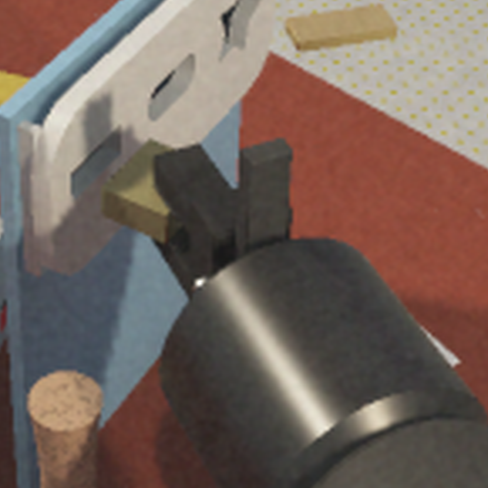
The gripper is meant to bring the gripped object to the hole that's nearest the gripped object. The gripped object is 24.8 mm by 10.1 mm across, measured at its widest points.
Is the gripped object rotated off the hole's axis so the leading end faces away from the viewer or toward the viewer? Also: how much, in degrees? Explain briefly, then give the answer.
If it were straight, the gripped object would be seen about 66° from end-on
It's seen about 66° from end-on
Its back end leans 66 - 66 = 0°
So: 0°
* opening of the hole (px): [97, 163]
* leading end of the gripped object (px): [124, 176]
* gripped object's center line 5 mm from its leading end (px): [140, 182]
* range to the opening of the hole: 42.3 cm
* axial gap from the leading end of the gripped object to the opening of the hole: 9.5 mm
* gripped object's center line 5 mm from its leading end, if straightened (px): [140, 182]
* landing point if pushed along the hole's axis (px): [96, 164]
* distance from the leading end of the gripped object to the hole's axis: 0.3 mm
